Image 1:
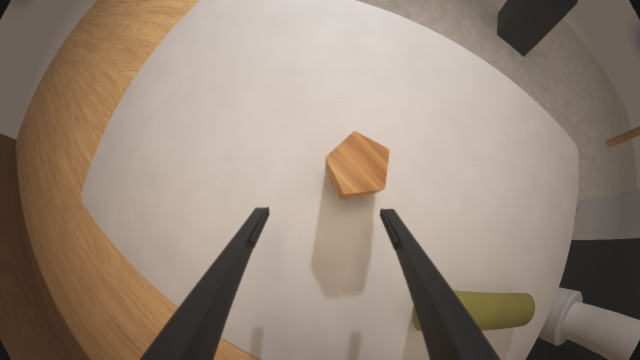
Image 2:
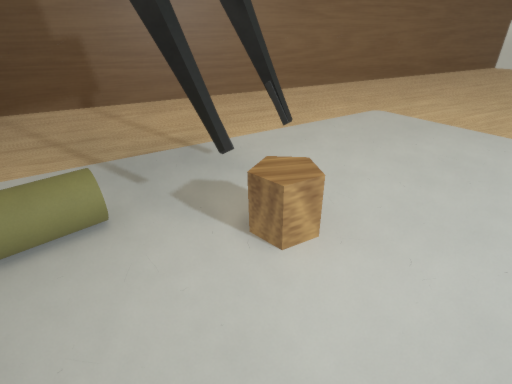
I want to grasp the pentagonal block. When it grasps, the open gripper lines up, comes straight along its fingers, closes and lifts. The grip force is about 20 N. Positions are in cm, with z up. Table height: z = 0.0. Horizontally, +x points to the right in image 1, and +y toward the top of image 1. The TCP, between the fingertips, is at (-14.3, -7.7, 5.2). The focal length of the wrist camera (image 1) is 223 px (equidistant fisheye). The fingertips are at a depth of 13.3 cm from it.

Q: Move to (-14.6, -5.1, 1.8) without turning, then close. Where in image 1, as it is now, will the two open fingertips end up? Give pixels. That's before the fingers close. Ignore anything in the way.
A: (277, 178) and (364, 179)

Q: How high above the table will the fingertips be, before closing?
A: 1.8 cm

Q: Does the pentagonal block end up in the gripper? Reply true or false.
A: false

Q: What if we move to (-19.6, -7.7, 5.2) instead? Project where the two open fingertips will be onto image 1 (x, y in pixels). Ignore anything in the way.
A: (196, 208) and (293, 212)

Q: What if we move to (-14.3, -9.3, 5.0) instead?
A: (270, 235) and (379, 237)

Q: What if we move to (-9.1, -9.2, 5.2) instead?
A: (354, 235) and (451, 230)

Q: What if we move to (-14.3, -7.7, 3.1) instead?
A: (276, 211) and (372, 212)

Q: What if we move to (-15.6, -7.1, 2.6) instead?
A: (262, 202) and (354, 204)

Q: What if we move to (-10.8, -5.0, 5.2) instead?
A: (327, 167) and (428, 169)

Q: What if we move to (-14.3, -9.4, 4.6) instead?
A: (271, 236) and (377, 237)
